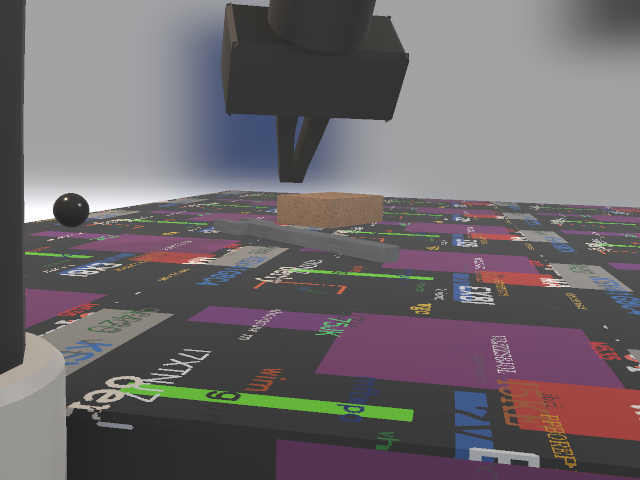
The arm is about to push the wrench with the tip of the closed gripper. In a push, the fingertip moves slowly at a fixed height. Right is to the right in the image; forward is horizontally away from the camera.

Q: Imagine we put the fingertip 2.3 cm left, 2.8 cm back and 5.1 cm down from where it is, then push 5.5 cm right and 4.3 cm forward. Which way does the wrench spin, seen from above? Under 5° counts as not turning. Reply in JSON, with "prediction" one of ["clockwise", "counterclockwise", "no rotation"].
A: {"prediction": "counterclockwise"}
